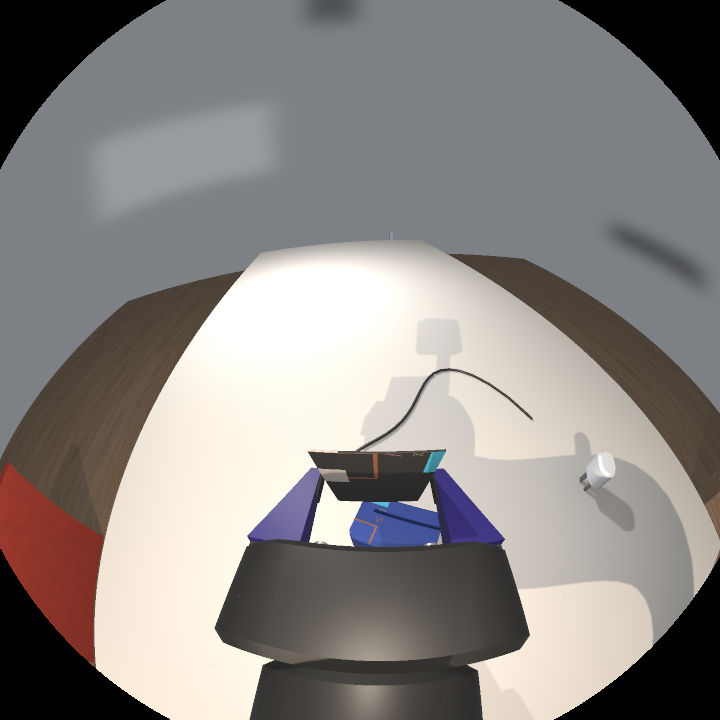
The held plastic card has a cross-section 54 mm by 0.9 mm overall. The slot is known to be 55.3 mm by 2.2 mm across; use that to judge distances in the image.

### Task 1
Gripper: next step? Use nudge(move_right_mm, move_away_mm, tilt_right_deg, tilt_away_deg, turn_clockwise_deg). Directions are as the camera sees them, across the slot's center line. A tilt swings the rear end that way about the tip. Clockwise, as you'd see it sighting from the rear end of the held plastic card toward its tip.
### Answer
nudge(25.5, -3.7, -1, 8, 19)
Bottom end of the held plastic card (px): (378, 501)
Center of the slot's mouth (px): (410, 521)
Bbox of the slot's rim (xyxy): [374, 509, 446, 531]
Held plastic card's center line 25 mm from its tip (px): (377, 492)
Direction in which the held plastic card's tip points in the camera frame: [0.06, 0.70, 0.71]
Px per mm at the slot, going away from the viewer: 1.2
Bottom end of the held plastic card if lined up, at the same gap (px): (413, 513)
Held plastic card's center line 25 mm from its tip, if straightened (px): (378, 486)
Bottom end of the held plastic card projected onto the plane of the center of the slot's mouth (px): (377, 509)
